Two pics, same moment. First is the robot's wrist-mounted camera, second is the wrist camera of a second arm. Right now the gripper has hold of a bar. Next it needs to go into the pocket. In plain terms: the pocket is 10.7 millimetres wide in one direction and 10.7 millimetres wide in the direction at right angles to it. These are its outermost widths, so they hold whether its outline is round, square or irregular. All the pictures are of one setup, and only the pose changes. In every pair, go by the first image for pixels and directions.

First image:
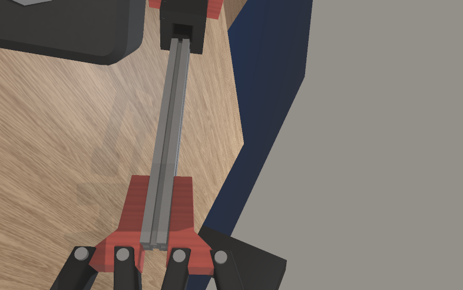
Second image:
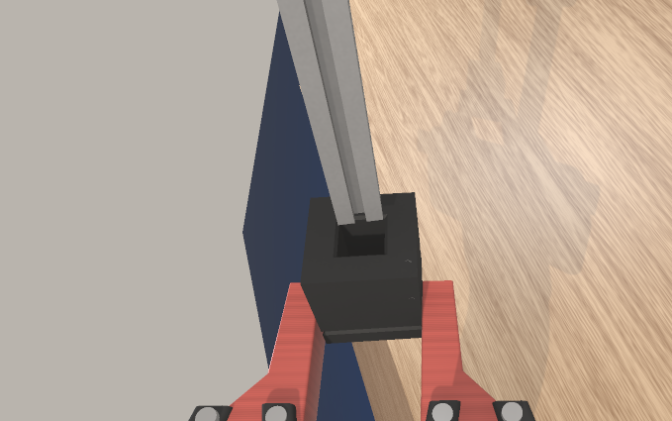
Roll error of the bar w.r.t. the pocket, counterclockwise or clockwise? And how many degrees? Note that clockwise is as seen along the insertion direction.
counterclockwise, 5.8°

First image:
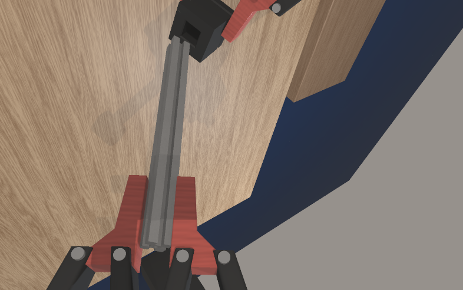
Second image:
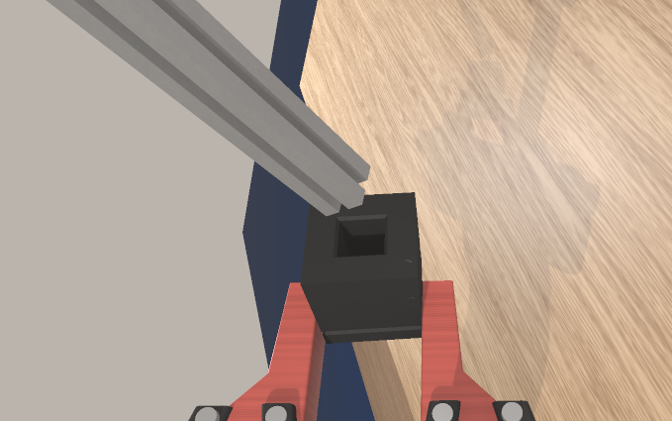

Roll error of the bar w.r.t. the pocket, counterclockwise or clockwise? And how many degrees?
clockwise, 11.3°

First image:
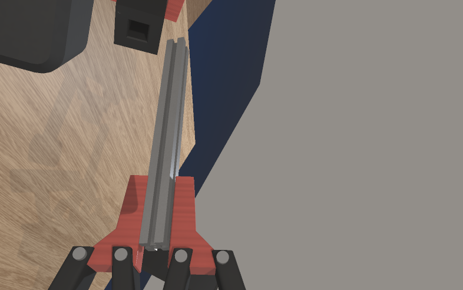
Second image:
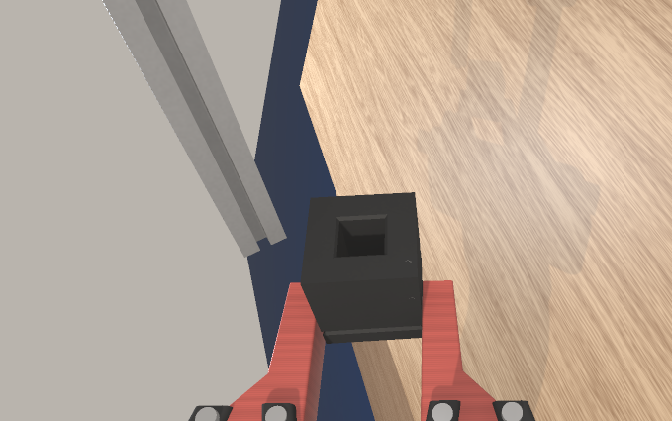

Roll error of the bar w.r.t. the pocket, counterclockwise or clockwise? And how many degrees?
counterclockwise, 30.1°
